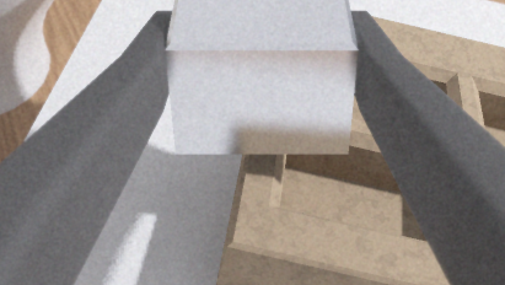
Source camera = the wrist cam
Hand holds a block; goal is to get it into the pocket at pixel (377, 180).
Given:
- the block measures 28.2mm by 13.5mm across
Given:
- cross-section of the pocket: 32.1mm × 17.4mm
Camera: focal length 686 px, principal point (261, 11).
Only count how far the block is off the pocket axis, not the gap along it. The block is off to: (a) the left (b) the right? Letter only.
a
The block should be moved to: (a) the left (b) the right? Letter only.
b
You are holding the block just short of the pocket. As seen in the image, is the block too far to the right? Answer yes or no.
No
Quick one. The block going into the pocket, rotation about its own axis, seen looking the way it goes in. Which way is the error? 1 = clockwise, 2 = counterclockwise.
2
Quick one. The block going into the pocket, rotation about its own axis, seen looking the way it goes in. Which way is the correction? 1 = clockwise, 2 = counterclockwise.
1
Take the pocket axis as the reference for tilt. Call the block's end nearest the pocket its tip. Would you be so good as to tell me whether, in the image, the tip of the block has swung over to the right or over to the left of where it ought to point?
It has swung 12° over to the right.
